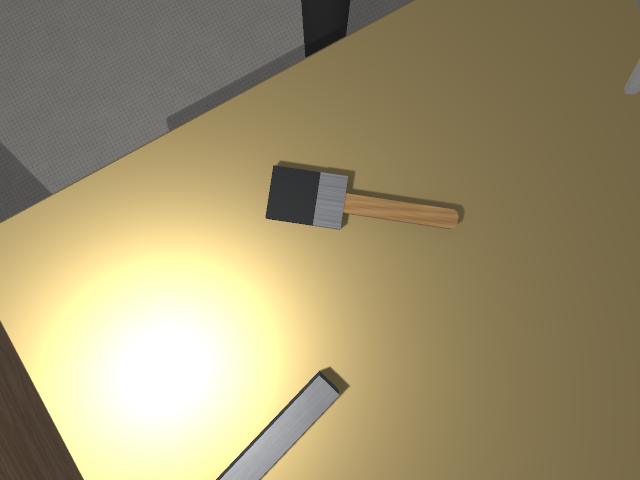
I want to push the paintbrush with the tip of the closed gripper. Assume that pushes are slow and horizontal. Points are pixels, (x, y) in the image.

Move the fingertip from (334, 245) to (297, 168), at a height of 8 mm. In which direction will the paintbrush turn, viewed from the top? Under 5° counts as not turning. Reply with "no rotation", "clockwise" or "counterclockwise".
clockwise
